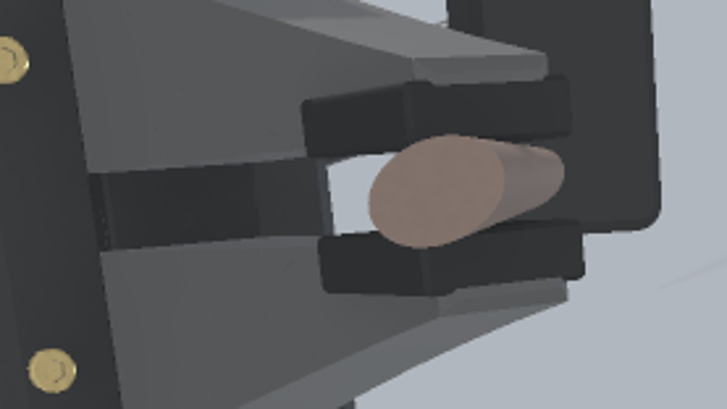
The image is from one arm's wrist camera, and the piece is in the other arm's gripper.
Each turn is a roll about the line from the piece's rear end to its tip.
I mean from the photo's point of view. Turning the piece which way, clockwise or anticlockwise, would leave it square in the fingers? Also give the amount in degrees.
clockwise, 20 degrees

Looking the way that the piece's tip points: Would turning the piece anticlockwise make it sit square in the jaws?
yes

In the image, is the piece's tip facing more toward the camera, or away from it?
toward

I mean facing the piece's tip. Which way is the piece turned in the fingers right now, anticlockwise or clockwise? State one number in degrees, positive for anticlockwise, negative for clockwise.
20
